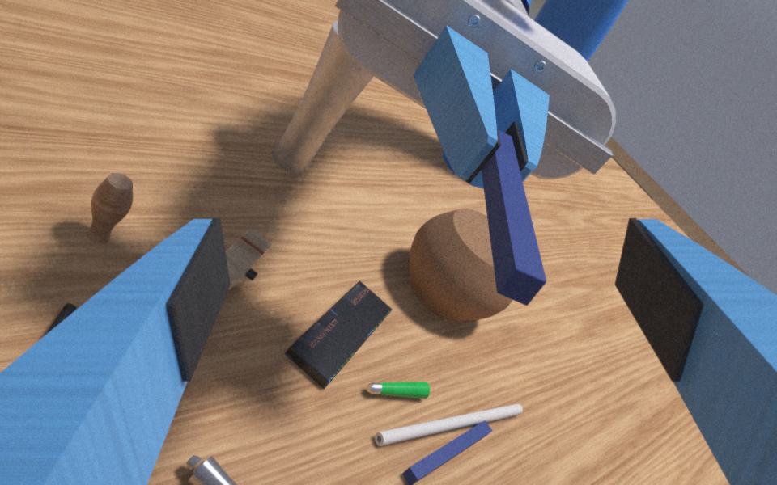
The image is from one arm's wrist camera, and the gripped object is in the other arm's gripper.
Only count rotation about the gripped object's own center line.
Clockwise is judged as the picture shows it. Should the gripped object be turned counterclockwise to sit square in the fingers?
No
